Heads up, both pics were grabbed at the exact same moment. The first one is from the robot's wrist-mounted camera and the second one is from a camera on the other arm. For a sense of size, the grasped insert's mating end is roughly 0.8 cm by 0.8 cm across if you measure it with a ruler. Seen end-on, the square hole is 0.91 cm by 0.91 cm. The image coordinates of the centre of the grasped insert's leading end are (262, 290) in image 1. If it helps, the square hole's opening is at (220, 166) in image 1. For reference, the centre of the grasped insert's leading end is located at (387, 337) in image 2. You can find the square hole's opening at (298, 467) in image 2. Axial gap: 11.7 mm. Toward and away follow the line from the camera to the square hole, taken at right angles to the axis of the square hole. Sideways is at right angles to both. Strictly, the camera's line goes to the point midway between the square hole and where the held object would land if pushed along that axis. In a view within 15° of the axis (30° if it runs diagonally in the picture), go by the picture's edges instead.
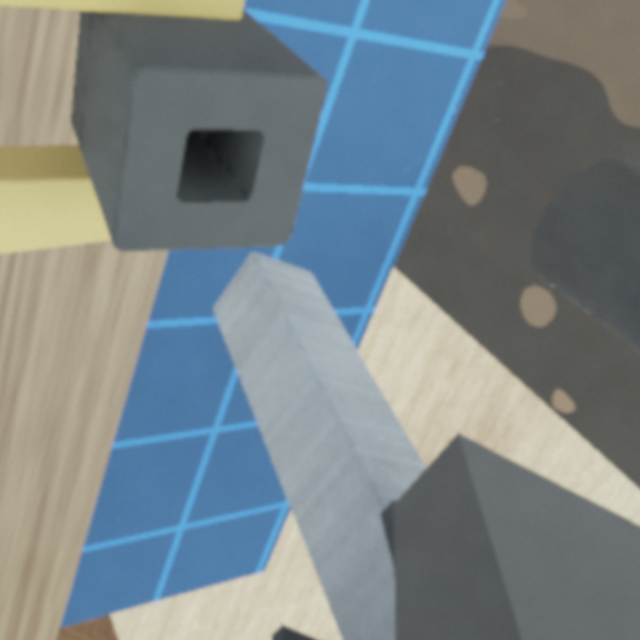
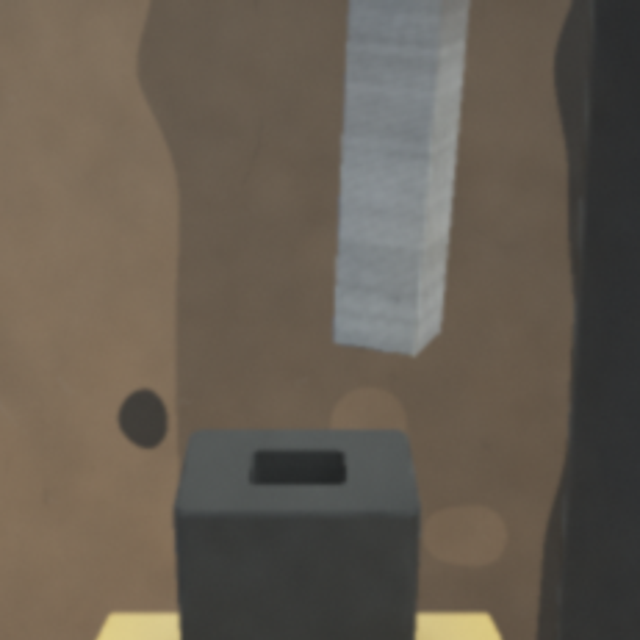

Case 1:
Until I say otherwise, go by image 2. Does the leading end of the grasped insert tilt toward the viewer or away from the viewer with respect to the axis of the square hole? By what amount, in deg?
Away, 2 deg
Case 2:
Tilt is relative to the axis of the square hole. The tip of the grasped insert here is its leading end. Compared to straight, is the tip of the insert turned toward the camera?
No
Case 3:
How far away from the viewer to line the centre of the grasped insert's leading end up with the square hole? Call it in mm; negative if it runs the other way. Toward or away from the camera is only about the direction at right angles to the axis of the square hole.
-2
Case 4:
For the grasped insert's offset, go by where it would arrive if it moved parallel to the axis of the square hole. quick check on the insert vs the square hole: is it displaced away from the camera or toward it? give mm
away from the camera, 2 mm
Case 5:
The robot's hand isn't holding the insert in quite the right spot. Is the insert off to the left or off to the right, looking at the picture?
It's off to the right.
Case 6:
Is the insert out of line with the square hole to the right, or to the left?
right
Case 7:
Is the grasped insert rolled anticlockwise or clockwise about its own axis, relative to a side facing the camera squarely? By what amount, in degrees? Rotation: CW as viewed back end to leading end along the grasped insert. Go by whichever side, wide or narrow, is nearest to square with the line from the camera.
Clockwise, 18 deg
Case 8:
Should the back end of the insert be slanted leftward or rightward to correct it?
It should be slanted leftward.
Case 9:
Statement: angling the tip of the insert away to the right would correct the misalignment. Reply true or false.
true
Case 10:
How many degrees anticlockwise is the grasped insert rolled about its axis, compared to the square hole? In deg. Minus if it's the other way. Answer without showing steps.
-21
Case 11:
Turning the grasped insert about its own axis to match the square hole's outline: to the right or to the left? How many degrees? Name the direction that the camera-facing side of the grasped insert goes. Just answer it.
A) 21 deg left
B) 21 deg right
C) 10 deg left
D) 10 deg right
B
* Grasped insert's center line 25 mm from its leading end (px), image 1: (363, 497)
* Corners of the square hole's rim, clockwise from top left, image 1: (187, 128), (266, 130), (250, 202), (175, 202)
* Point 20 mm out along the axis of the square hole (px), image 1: (289, 271)
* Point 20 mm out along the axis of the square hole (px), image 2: (296, 251)
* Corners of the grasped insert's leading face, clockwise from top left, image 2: (331, 343), (361, 319), (441, 332), (415, 357)
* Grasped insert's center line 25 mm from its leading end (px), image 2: (407, 39)
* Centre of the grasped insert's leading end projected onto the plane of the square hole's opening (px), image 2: (384, 458)
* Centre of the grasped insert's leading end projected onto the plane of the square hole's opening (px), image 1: (226, 230)
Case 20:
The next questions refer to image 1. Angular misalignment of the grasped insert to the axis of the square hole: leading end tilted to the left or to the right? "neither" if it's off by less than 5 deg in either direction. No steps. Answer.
neither
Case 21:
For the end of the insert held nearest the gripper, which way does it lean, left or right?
left
